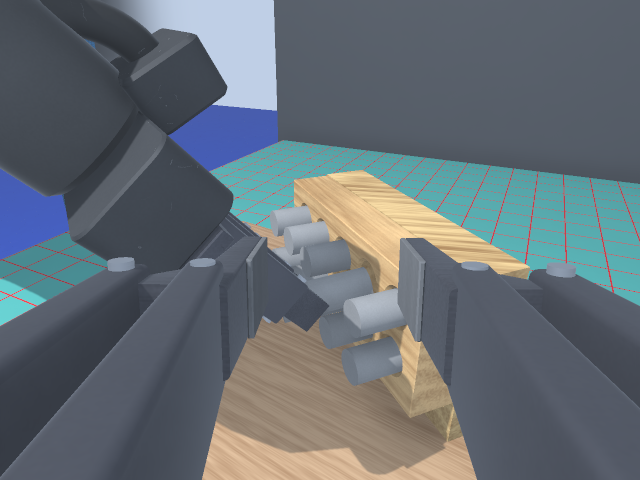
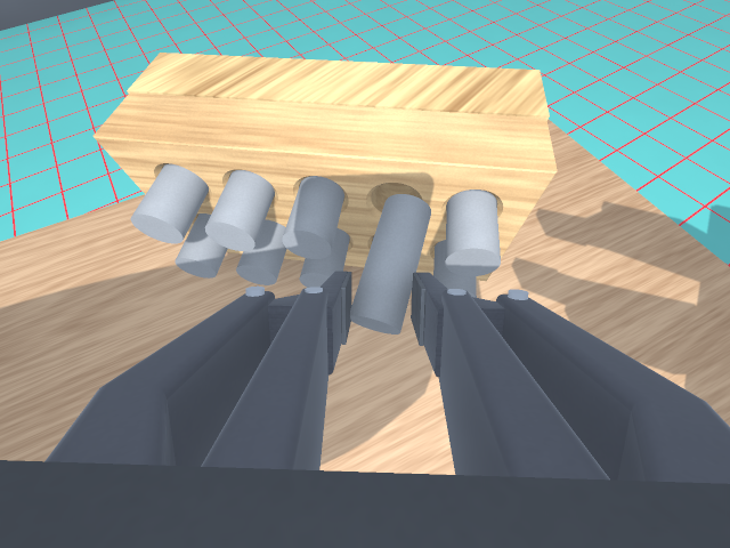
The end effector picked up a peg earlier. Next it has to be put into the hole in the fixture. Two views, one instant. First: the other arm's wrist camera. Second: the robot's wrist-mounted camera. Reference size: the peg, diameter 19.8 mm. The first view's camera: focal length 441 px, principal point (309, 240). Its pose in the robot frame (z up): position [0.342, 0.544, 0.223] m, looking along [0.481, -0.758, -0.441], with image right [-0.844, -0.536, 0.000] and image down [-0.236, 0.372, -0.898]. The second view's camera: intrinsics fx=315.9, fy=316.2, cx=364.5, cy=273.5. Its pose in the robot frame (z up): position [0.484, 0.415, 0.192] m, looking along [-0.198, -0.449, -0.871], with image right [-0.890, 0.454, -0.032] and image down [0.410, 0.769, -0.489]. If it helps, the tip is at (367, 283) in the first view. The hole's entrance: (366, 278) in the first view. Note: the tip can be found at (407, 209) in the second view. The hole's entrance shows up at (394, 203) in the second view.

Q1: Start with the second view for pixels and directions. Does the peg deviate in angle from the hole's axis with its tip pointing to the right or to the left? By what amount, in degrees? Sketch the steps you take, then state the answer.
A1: Tip at (407, 209)
50 mm back along its center line: (374, 322)
If it were straight, that would be at (395, 320)
The difference has a component of 20.8 px to the left
At about 2.83 px/mm, that's 20.8 / 2.83 = 7.3 mm
Its tail end leans asin(7.3 / 50) = 8° that way, so its tip points to the right
Answer: right, 8°
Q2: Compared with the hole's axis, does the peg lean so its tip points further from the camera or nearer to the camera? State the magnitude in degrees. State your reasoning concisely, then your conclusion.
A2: If it were straight, the peg would be seen about 49° from end-on
It's seen about 57° from end-on
Its tail end leans 57 - 49 = 8° further from the camera, so its tip points nearer to the camera
Answer: nearer, 8°
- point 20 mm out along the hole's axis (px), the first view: (335, 285)
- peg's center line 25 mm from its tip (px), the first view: (325, 294)
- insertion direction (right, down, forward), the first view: [0.93, -0.17, 0.34]
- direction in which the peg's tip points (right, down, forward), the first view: [0.96, -0.23, 0.15]
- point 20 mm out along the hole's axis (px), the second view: (389, 242)
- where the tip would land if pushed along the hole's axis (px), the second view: (408, 204)
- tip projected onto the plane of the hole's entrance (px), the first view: (371, 282)
